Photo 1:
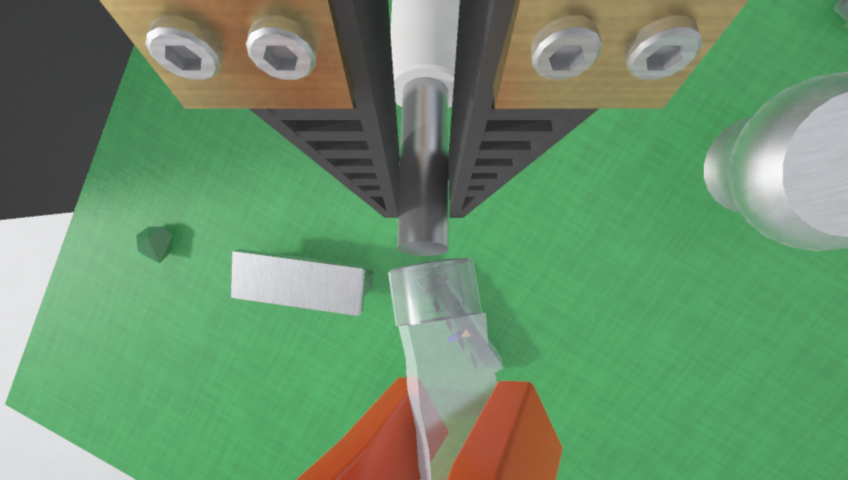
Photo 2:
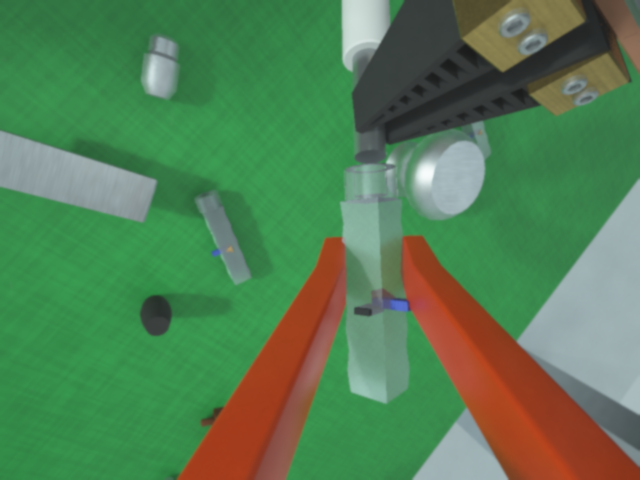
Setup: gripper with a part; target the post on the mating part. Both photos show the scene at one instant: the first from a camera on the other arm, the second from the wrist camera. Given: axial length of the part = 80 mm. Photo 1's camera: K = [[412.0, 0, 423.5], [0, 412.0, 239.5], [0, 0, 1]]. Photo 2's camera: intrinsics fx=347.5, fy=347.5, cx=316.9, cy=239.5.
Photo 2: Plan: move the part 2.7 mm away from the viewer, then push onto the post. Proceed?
Not yet. That move goes the wrong way. Tilt the part's tail end 13 degrees toward the viewer, pivoting on its leading end. Move the part 2.7 mm toward the viewer. Then guide it straight on.
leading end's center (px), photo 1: (430, 265)
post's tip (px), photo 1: (422, 249)
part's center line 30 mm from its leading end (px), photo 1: (452, 408)
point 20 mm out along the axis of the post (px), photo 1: (421, 344)
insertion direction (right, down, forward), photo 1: [0.02, -0.95, 0.30]
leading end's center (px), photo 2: (369, 168)
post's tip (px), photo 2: (370, 157)
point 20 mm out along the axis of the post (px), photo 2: (371, 211)
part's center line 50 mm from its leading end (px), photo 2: (375, 307)
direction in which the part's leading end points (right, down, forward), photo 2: [-0.04, -1.00, -0.01]
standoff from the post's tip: 3.2 mm
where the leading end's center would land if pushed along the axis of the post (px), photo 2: (369, 160)
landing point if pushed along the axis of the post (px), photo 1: (430, 251)
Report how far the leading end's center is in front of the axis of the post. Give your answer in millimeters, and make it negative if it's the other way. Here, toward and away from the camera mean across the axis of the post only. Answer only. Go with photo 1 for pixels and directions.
-2.0
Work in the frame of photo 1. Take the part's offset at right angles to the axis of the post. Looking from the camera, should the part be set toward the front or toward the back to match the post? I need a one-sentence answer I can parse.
It should be set toward the front.
